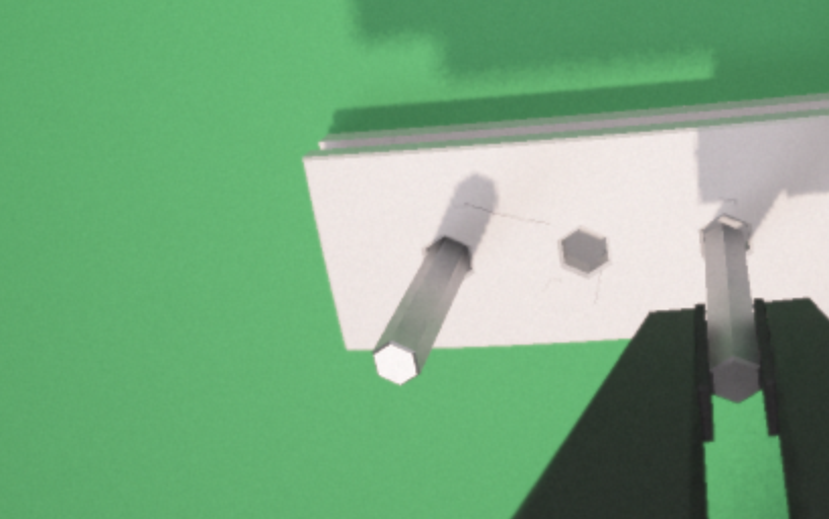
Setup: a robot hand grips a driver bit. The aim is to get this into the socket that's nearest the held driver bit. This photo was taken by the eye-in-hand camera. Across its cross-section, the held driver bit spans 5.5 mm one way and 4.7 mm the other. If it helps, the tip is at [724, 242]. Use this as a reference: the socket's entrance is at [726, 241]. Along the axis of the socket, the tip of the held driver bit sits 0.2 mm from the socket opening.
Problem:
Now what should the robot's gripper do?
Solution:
It's lined up and straight, so guide it straight in.
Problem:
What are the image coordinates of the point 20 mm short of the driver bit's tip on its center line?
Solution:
[730, 320]
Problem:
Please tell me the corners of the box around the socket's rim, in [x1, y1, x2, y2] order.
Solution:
[702, 218, 749, 263]
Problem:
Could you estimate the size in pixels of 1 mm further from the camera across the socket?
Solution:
7.5
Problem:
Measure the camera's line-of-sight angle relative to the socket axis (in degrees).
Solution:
24
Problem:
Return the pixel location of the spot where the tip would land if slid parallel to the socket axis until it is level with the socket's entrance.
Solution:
[724, 241]
